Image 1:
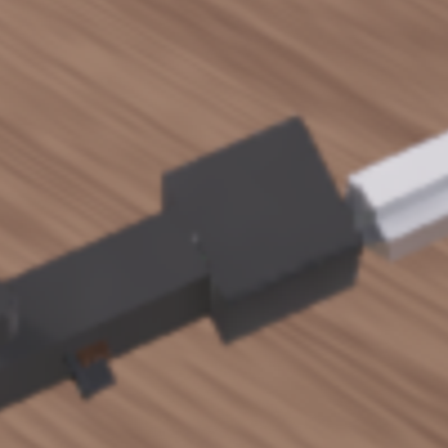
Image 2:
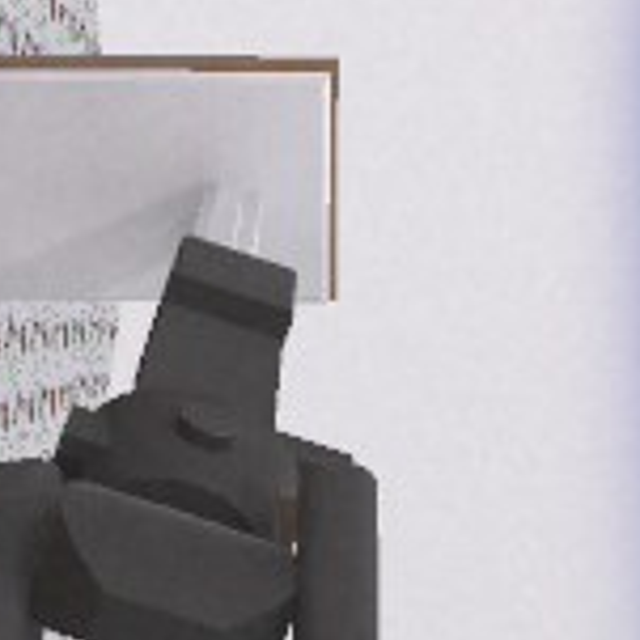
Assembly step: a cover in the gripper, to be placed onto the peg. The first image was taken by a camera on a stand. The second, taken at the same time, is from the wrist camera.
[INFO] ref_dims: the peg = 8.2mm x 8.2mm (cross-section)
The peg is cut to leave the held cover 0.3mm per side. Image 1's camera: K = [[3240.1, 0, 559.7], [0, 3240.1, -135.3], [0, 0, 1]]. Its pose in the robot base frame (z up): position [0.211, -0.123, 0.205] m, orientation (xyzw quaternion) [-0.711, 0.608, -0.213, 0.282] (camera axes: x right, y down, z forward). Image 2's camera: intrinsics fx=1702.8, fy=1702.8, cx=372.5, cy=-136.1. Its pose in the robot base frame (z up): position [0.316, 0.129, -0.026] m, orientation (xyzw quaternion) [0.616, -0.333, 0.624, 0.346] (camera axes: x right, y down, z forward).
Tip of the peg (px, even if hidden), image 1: [351, 228]
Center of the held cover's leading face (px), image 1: [328, 200]
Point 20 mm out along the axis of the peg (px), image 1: [152, 317]
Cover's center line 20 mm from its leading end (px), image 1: [129, 289]
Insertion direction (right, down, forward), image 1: [0.88, -0.38, 0.28]
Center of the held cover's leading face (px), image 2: [222, 306]
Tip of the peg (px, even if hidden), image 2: [206, 325]
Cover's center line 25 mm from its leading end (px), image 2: [204, 394]
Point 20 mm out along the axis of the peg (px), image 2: [191, 395]
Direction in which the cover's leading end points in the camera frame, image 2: [-0.02, -0.09, 1.00]
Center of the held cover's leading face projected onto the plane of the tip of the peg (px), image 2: [222, 304]
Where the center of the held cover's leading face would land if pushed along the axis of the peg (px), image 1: [337, 196]
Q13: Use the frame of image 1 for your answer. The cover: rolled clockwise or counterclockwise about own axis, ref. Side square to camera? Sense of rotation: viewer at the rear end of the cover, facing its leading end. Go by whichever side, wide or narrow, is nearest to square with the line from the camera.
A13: Counterclockwise
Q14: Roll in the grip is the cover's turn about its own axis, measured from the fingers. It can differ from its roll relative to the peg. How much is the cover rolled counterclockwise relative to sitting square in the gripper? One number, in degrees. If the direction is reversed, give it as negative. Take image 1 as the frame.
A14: -19
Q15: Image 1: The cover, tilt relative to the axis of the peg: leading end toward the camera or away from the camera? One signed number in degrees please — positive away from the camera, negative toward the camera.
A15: 0
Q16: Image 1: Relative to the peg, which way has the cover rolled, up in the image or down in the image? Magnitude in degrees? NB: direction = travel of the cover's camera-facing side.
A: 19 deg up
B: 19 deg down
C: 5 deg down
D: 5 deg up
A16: B
